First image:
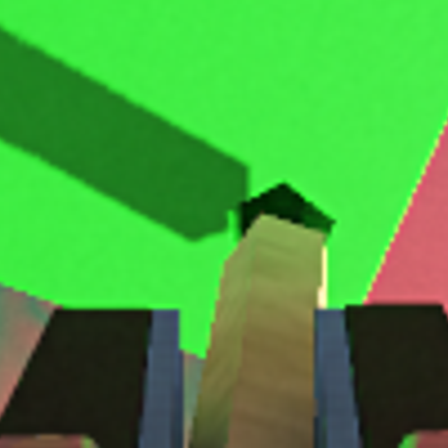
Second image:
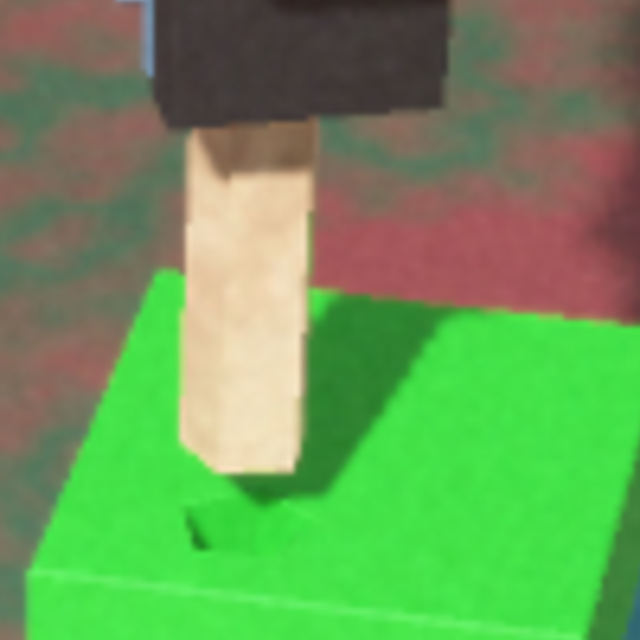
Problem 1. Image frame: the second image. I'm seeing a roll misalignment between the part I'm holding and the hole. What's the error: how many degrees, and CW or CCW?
23° CCW
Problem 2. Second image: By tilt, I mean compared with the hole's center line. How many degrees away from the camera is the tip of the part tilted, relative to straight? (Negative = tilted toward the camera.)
-4°
